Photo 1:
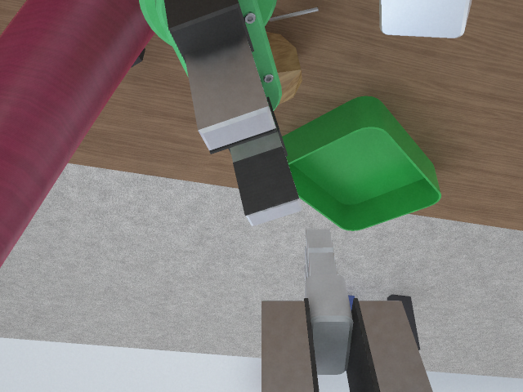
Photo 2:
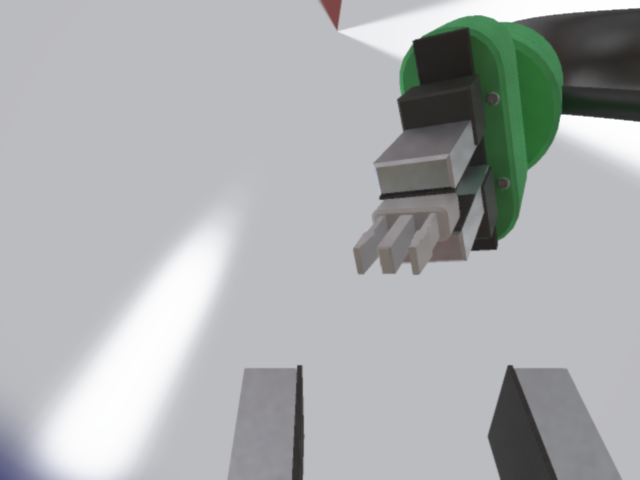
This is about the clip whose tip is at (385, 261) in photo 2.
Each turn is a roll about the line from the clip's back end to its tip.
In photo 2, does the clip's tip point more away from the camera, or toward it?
toward
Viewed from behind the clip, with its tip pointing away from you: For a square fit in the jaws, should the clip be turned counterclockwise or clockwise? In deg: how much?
2° clockwise
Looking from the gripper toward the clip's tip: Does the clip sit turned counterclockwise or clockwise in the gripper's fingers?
counterclockwise
